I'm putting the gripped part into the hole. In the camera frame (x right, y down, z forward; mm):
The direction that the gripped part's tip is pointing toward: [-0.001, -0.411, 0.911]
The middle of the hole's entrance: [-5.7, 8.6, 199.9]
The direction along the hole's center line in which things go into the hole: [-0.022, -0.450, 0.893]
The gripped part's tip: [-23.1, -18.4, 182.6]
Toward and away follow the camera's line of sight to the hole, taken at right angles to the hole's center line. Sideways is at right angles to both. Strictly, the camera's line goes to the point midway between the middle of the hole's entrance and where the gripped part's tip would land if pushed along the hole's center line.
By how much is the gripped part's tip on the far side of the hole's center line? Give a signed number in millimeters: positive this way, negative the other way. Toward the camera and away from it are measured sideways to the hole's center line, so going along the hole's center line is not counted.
-29.3

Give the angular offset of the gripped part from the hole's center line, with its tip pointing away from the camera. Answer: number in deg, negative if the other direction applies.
2.3

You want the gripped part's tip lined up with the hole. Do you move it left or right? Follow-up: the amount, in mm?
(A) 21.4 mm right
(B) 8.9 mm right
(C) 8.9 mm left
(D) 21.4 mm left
A

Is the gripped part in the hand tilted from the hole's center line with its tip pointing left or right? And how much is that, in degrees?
1.5° right
